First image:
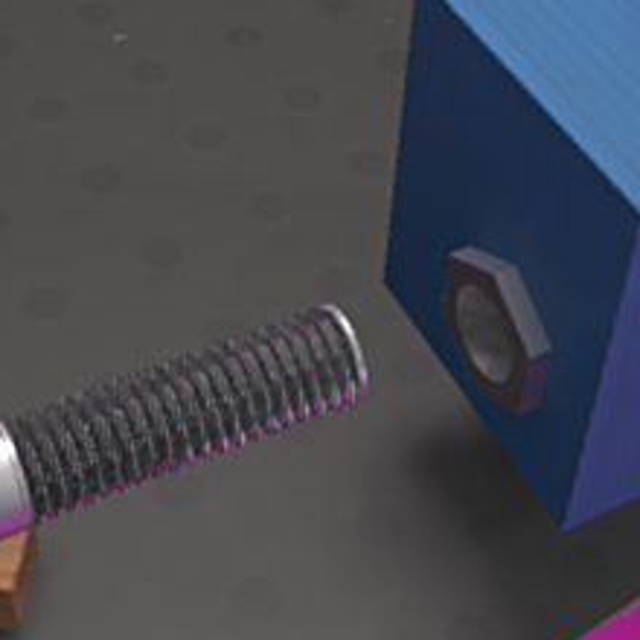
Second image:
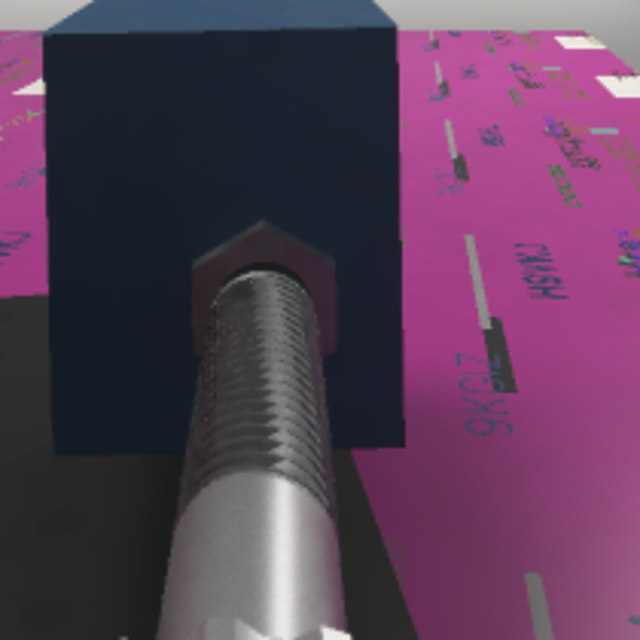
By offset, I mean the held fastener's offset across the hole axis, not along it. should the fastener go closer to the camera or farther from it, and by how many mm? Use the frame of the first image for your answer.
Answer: farther from the camera, 9.0 mm

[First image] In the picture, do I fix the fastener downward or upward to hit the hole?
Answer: Fix it downward in the picture.

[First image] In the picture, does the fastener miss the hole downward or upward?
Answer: It misses upward in the picture.

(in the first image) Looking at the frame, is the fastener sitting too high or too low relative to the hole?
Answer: Too high
